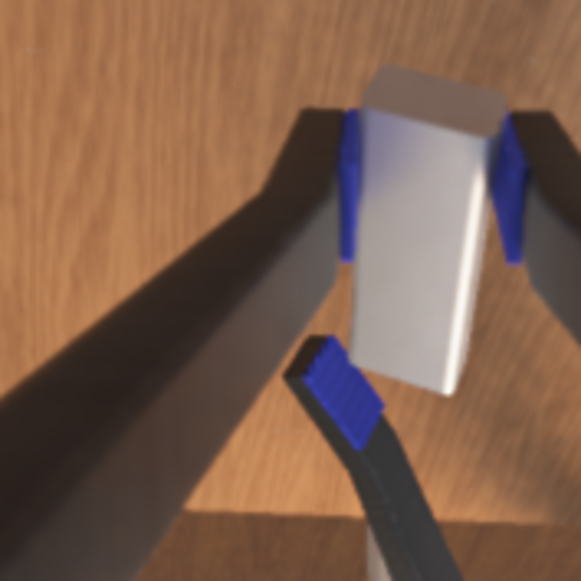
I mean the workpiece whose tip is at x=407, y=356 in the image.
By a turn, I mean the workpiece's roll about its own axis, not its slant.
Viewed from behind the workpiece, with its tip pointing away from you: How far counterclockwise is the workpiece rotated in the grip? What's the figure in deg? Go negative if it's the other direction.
-18

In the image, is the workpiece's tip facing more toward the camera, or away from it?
away
